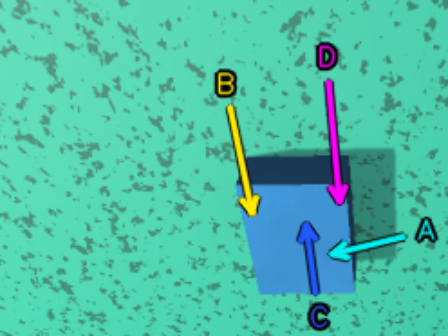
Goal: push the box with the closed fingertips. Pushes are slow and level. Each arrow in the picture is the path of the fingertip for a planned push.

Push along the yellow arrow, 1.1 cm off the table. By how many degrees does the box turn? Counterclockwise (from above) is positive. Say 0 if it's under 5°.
28
